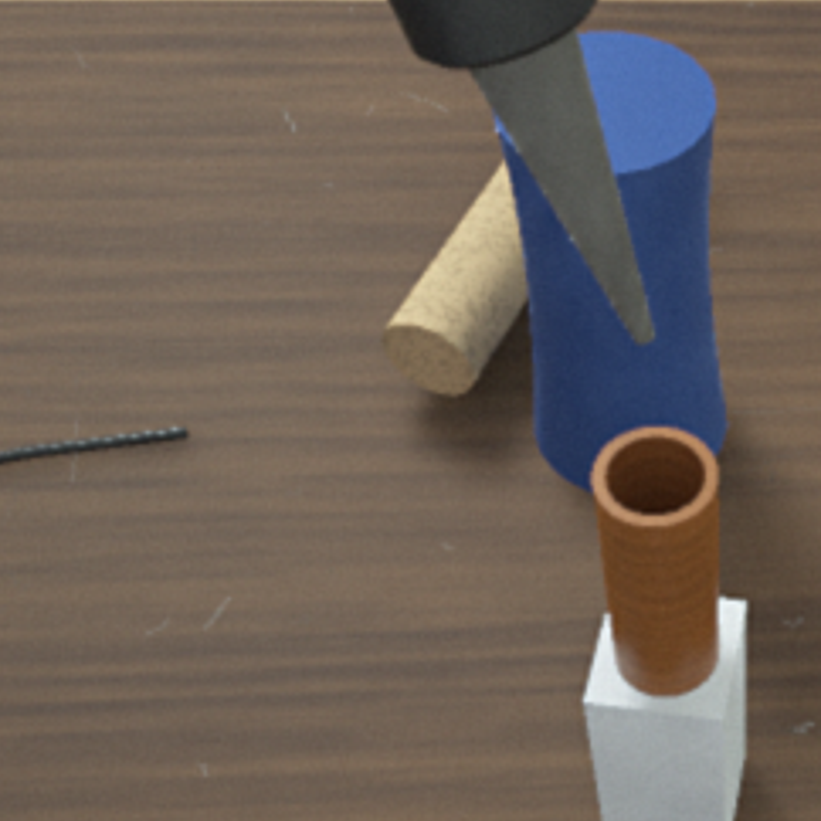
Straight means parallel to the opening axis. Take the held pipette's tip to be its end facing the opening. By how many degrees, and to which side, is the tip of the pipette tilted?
16° to the right
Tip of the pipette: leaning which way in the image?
Right
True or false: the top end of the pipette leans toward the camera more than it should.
False
